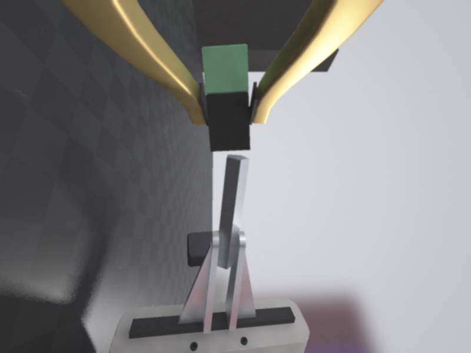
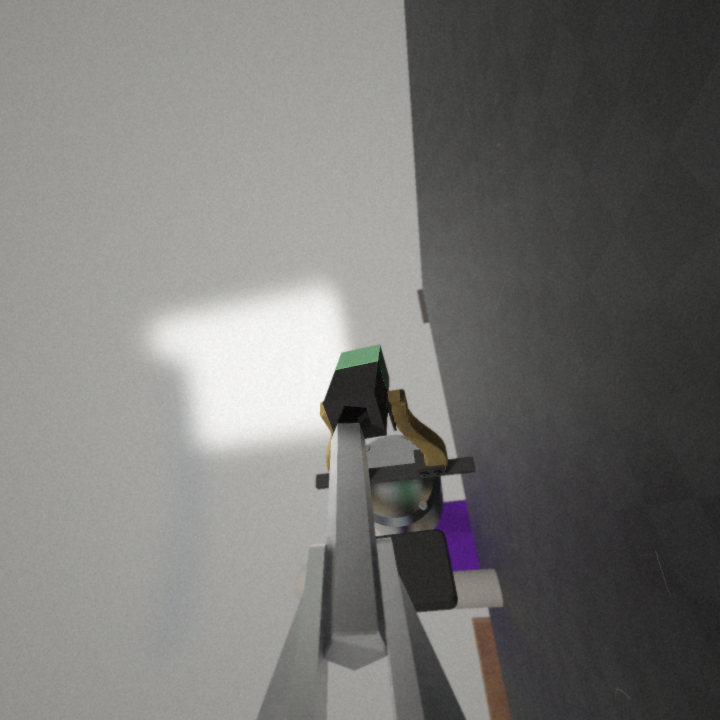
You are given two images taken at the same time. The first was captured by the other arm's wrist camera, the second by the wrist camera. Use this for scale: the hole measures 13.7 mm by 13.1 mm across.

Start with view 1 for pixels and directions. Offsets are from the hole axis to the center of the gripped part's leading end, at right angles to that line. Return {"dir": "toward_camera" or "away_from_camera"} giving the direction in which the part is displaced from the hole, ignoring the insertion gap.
{"dir": "toward_camera"}
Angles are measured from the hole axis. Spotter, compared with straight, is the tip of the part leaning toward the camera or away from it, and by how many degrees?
Toward the camera, 2°
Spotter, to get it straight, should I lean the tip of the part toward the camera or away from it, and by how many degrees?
Away from the camera, 2°
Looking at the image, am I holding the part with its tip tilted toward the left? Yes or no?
No
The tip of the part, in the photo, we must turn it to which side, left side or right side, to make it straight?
left
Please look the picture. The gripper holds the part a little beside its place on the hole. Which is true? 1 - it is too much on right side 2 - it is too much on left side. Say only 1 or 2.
1
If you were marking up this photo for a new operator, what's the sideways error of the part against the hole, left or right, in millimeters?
Right, 3.0 mm
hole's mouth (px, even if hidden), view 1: [231, 147]
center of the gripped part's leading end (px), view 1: [237, 156]
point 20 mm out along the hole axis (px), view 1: [233, 181]
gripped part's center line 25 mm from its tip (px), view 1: [232, 197]
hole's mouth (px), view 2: [355, 419]
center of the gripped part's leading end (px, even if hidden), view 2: [348, 435]
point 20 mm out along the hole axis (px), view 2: [348, 454]
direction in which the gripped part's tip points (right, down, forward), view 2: [-0.06, -0.39, 0.92]
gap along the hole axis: 4.7 mm
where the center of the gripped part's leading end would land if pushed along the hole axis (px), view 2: [349, 427]
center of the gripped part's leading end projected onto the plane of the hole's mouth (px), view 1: [236, 148]
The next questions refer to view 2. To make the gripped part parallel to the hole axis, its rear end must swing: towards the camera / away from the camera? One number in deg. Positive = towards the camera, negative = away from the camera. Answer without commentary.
-5
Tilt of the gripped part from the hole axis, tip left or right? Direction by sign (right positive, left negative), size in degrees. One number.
-8
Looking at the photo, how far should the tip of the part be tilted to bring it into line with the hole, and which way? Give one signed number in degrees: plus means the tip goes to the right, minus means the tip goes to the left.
8°
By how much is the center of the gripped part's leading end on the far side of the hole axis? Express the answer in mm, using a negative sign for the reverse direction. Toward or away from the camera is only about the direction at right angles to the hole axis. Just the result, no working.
+4.4
